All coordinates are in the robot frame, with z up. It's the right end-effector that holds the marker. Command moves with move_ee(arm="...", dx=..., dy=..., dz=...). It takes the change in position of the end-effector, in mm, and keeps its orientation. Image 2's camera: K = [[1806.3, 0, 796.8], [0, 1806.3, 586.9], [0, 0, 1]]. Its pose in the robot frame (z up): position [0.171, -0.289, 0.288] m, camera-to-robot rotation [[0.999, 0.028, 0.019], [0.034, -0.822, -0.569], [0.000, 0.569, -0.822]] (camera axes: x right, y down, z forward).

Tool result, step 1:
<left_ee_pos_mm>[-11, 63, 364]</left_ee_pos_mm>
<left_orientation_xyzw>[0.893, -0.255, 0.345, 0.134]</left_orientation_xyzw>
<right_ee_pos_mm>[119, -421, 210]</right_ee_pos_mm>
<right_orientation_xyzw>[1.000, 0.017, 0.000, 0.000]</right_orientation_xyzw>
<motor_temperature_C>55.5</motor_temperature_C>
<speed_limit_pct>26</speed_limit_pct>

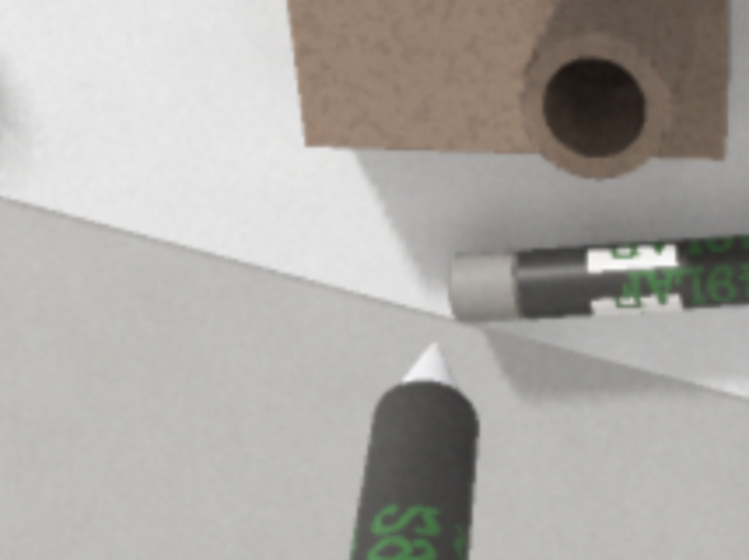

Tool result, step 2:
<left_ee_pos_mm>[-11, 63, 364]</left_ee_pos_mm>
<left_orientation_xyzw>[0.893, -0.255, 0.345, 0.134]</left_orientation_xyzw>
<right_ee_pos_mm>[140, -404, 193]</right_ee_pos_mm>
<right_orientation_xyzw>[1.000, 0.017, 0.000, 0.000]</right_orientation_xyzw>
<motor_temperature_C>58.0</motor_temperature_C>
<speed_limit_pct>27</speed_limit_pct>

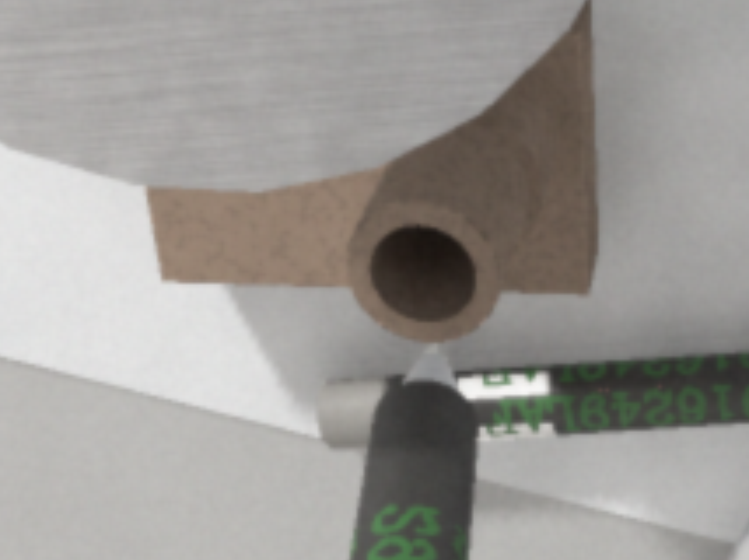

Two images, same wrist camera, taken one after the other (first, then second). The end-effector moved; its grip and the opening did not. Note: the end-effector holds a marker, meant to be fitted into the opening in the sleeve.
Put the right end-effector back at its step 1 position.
move_ee(arm="right", dx=-21, dy=-17, dz=17)
